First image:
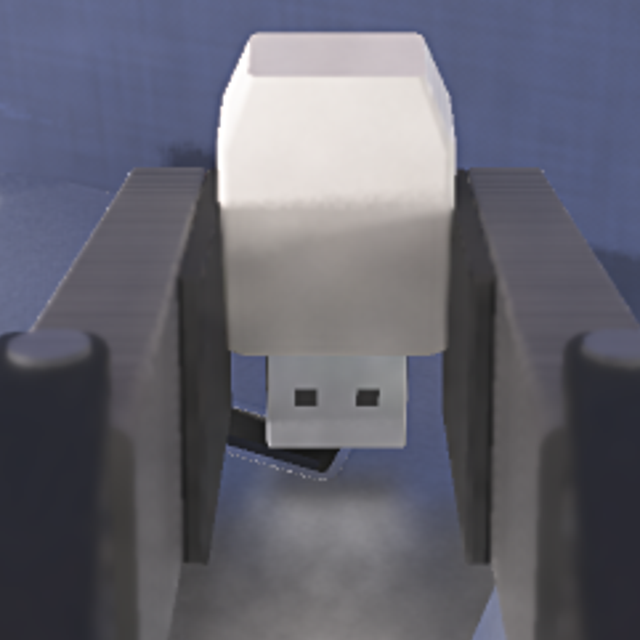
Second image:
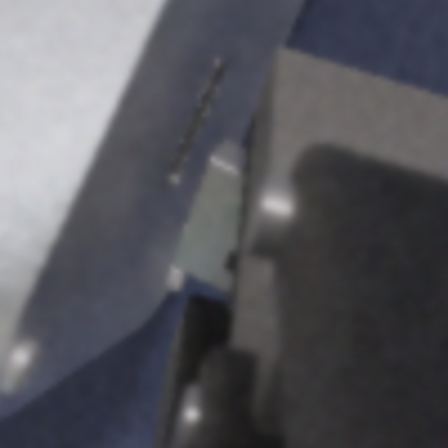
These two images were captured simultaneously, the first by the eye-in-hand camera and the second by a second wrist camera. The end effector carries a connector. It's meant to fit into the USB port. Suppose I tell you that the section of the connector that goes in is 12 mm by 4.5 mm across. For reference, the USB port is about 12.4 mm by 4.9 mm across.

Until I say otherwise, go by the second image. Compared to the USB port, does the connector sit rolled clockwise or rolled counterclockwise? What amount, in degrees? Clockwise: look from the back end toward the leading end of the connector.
Counterclockwise, 22°
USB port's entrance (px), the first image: (272, 438)
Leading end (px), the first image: (336, 431)
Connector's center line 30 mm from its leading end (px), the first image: (336, 140)
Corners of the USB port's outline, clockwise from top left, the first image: (222, 404), (346, 439), (325, 474), (198, 437)
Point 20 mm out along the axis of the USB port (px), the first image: (271, 256)
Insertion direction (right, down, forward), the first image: [-0.02, 0.88, 0.48]
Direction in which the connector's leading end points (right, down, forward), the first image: [0.00, 0.88, 0.48]
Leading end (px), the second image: (197, 201)
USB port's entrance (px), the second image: (196, 123)
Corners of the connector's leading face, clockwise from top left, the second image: (225, 137), (187, 244), (169, 266), (207, 157)
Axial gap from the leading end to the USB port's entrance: 3.2 mm
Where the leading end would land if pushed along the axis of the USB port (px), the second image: (166, 186)
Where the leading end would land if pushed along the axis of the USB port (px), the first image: (336, 459)
